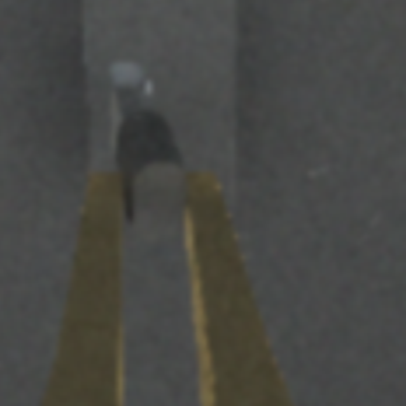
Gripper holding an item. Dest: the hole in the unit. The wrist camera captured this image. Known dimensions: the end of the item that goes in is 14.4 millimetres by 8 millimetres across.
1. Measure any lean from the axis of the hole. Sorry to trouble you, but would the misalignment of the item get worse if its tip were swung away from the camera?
Yes
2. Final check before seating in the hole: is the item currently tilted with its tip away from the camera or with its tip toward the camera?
It is tilted with its tip 3° away from the camera.
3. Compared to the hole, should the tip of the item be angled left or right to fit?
Right.
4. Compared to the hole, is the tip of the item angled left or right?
Left.
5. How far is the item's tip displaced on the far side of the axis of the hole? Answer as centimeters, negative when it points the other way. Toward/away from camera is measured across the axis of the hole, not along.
0.01
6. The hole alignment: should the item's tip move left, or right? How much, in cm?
0.00 cm
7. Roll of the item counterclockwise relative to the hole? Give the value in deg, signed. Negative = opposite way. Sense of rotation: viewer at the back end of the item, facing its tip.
-2
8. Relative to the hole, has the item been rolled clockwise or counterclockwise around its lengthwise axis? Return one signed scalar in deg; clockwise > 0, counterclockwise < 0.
2
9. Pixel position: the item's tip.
(130, 115)
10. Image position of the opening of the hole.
(129, 92)
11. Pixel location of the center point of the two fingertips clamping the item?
(152, 180)
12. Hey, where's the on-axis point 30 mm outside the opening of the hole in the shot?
(131, 158)
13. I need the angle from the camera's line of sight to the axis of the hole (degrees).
27
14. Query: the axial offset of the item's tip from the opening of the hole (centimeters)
1.10
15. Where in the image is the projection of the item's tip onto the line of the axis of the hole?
(130, 114)
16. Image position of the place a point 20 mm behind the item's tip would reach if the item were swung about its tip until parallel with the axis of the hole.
(131, 161)
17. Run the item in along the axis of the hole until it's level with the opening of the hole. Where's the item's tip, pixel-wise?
(130, 92)
